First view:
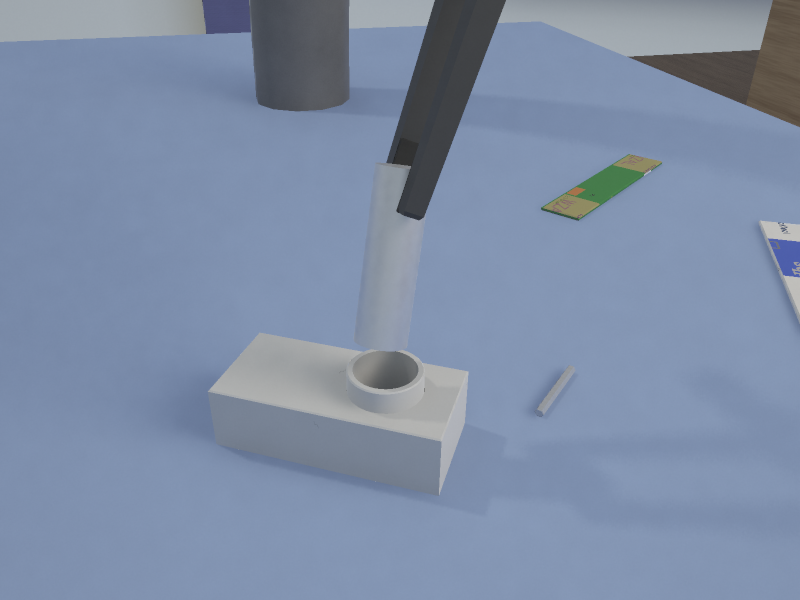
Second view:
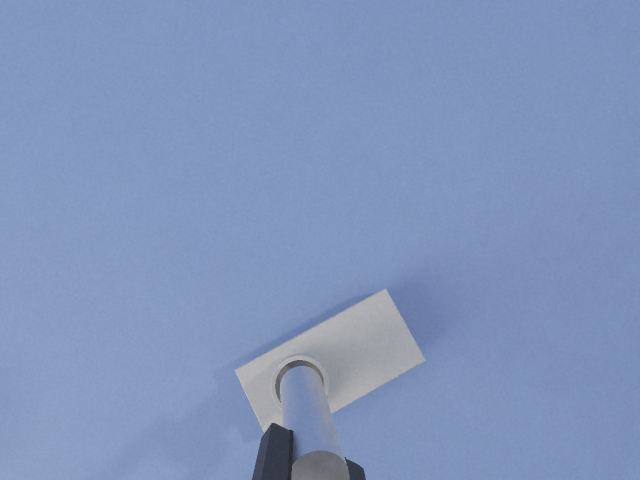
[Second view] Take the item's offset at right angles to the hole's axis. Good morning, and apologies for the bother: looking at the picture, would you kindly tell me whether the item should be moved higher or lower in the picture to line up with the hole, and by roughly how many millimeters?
Lower, by 1 mm
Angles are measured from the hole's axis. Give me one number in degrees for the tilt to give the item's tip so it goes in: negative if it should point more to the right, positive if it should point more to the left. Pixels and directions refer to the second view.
-6°
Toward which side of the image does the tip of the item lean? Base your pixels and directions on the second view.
Left
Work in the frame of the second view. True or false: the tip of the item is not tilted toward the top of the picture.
False
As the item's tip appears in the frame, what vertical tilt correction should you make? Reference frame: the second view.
Tip tilted down
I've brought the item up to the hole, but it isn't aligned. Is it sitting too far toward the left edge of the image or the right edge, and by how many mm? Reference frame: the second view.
The right edge, 1 mm
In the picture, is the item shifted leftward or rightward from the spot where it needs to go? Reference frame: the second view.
It's shifted rightward.
